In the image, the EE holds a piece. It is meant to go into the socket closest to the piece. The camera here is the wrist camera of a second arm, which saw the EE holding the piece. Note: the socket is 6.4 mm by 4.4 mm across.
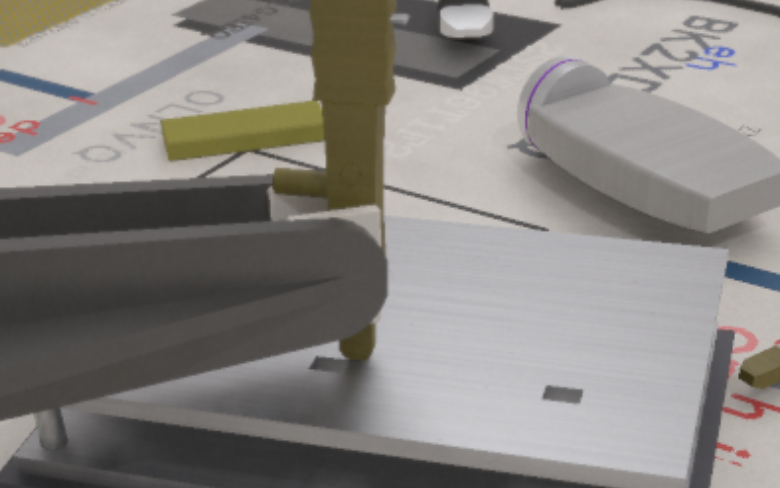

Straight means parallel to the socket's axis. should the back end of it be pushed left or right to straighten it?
left
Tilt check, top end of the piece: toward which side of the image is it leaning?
Right
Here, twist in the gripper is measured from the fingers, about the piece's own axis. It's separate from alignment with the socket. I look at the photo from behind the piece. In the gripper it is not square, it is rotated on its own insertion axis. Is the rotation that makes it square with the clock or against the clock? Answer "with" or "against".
against
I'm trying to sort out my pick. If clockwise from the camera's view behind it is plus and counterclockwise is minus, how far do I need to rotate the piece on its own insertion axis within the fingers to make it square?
-28°
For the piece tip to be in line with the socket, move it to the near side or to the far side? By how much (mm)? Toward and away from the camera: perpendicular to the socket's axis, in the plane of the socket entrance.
1.4 mm to the near side
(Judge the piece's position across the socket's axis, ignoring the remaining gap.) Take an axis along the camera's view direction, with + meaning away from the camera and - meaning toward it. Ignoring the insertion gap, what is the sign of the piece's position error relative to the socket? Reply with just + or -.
+
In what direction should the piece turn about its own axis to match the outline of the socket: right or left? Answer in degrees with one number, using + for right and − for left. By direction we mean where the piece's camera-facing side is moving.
-5
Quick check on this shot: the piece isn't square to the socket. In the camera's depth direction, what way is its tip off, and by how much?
Toward the camera, 2°
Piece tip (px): x=358, y=355
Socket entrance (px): x=329, y=364
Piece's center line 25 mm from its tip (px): x=356, y=224
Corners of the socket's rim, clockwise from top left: x=316, y=355, x=350, y=360, x=343, y=373, x=308, y=369
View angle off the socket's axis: 57°
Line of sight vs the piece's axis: 59°
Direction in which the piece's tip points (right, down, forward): [0.01, 0.79, 0.61]
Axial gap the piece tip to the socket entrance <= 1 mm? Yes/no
Yes
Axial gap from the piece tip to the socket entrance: 0.5 mm
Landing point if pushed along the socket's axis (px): x=358, y=358
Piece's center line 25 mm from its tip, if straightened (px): x=350, y=226
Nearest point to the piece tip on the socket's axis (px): x=329, y=362
